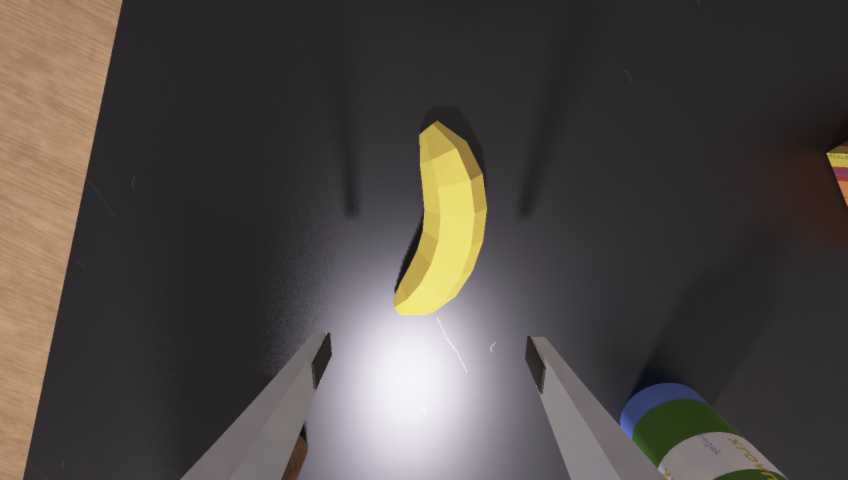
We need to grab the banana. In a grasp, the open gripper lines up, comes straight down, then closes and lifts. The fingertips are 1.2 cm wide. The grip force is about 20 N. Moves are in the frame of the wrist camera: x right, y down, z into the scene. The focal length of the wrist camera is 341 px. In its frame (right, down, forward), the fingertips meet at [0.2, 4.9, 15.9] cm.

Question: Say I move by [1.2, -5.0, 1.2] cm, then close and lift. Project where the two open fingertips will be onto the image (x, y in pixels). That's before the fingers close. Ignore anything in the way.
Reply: [362, 237] and [543, 239]

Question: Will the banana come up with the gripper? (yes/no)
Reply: no

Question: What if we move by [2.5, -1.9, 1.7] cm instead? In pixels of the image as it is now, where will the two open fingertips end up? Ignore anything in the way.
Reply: [387, 297] and [563, 300]

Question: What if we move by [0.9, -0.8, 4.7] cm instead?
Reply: [366, 307] and [517, 310]
